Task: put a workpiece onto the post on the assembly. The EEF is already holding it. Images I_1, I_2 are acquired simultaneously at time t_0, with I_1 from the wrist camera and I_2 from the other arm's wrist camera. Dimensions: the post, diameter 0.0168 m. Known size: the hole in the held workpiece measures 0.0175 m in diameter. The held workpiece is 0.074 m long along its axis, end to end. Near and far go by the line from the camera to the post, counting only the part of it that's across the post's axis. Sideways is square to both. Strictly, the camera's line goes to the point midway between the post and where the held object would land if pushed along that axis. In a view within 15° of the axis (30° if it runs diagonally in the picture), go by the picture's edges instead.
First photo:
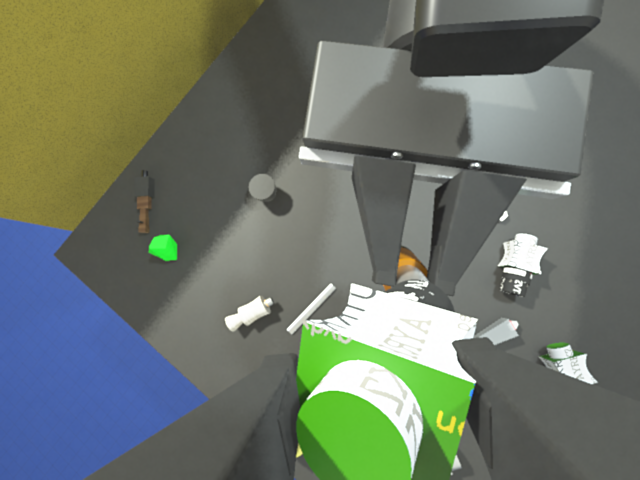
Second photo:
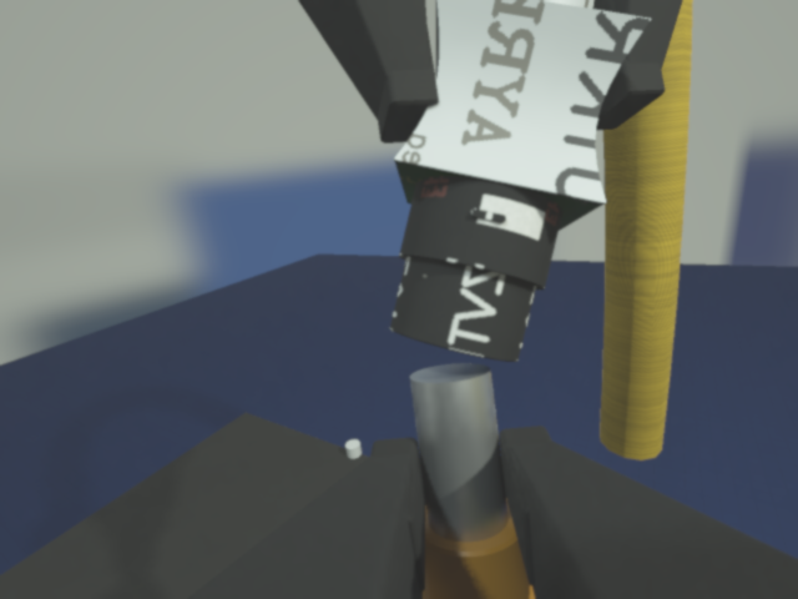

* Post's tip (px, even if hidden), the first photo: (419, 302)
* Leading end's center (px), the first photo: (417, 313)
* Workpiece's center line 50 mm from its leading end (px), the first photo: (383, 380)
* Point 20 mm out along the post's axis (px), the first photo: (431, 323)
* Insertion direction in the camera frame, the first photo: [0.10, -0.16, 0.98]
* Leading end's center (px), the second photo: (452, 343)
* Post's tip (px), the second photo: (449, 372)
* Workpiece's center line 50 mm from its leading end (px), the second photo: (507, 116)
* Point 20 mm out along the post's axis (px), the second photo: (437, 277)
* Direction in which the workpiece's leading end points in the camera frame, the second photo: [-0.23, 0.97, 0.01]
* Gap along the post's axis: 5.5 mm
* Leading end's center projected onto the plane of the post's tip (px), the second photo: (455, 369)
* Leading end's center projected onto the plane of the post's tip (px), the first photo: (414, 308)
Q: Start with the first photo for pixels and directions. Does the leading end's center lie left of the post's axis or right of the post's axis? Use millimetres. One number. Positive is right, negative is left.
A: -2.7
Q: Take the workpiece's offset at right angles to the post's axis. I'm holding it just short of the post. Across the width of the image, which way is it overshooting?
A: To the left.
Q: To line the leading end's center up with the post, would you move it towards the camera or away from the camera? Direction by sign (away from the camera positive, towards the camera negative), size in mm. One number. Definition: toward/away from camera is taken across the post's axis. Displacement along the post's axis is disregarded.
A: -1.3
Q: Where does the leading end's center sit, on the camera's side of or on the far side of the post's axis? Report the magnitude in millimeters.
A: Far side, 1.3 mm
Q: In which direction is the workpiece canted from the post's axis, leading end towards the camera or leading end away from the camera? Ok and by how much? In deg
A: Away, 11 degrees
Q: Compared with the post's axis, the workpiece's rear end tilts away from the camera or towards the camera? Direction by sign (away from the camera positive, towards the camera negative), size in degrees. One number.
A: -11
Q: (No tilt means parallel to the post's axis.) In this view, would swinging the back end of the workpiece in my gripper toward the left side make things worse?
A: Yes
